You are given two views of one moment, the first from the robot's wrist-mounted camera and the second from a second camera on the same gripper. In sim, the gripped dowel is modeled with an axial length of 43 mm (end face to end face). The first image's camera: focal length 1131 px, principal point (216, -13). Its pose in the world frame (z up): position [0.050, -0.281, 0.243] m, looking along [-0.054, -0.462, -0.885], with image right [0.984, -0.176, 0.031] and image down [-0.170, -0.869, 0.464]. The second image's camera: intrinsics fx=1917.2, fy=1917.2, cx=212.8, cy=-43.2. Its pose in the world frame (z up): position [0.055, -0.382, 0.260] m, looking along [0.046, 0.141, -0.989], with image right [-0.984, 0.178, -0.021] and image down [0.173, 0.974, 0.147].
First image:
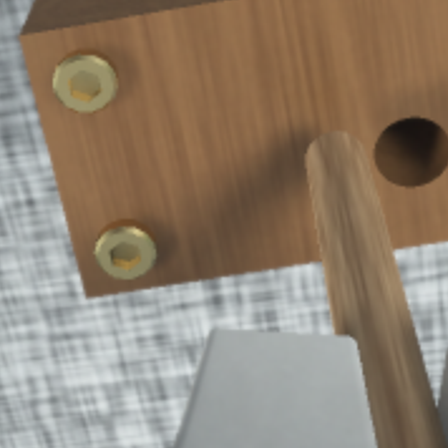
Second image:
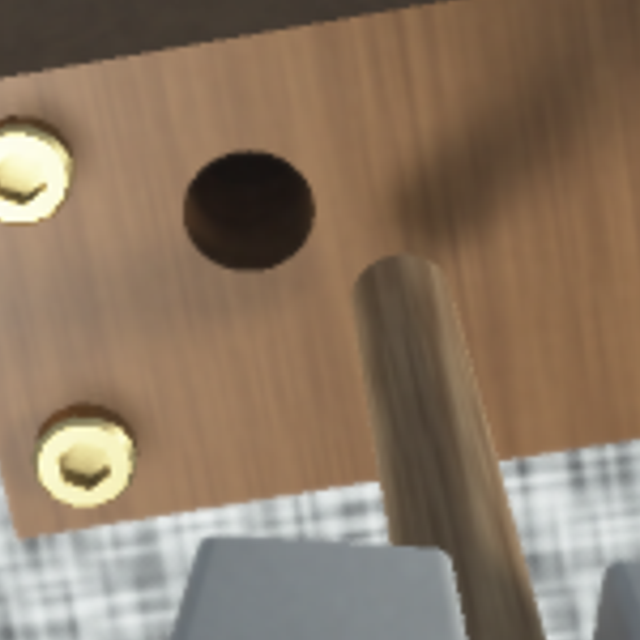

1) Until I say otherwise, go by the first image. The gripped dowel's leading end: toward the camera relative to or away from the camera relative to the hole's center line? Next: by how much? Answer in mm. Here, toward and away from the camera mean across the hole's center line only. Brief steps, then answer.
The first image: leading end at (336, 159), hole at (412, 152)
The second image: leading end at (401, 300), hole at (248, 211)
Let g be the gap along the axis, d the offset away from the first image's camera, and s the offset to the right in the first image
s ≈ -7.2 mm
In the first image it looks -1.7 mm out along the axis: 0.48 g + 0.87 d + 0.06 s = -1.7
In the second image it looks 5.4 mm out along the axis: 0.42 g - 0.88 d + 0.22 s = 5.4
Solving: g = 6.3 mm, d = -4.9 mm
=> 4.9 mm toward
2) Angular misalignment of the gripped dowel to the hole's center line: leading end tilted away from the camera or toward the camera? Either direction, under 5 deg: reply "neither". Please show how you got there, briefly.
If it were straight, the gripped dowel would be seen about 28° from end-on
It's seen about 27° from end-on
Its rear end leans 28 - 27 = 1° toward the camera, so its leading end points away from the camera
=> neither
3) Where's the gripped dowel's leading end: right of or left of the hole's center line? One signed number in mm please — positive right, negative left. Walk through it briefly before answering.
Leading end at (336, 159), hole at (412, 152)
Gap along the axis ≈ 6.2 mm
Pushed straight in, it lands at (329, 129)
Its miss has a component of 73.2 px left
Scale that way ≈ 10.11 px/mm
Offset = 73.2 / 10.11 = 7.2 mm
=> -7.2
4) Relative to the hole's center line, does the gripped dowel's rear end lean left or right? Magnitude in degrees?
0 deg
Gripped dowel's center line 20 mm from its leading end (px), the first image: (362, 277)
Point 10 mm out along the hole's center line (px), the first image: (430, 203)
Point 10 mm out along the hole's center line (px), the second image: (253, 290)
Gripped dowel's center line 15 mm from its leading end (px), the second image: (433, 449)
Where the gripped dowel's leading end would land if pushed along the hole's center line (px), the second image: (390, 251)
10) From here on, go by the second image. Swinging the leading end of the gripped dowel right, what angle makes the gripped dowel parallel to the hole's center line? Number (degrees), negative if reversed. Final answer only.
0
